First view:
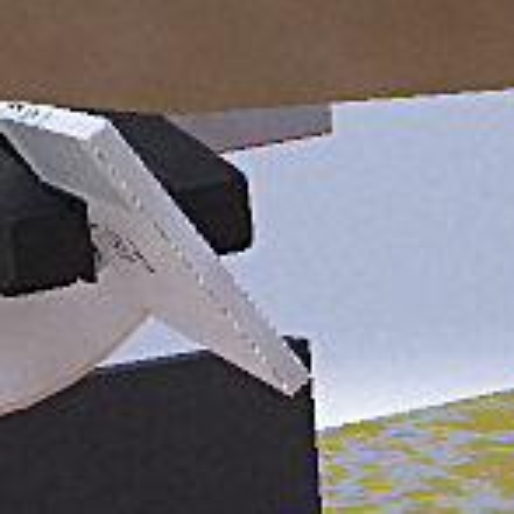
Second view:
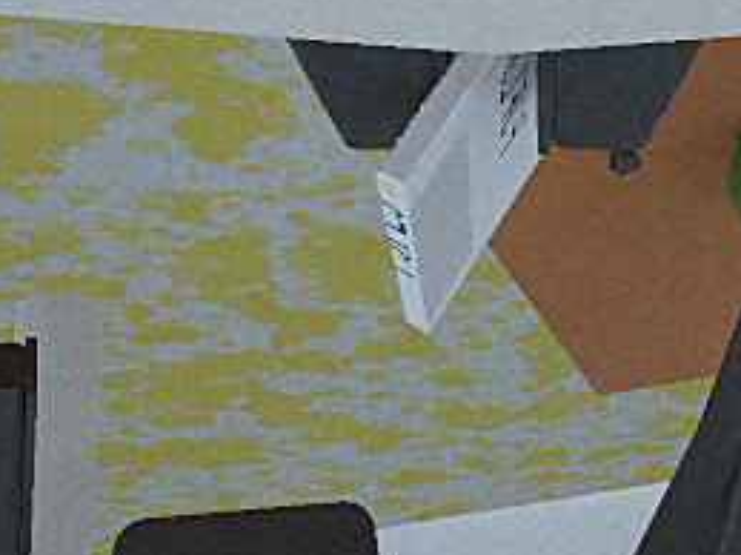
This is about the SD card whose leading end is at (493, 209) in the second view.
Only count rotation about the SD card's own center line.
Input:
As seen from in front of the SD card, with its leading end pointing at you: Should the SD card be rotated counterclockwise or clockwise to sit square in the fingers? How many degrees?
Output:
31 deg clockwise
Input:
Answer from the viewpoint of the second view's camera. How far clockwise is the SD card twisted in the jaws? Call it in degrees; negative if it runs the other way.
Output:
31
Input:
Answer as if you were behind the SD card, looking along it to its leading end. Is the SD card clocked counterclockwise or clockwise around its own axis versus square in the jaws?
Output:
Clockwise
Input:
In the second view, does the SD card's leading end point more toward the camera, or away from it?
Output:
Away
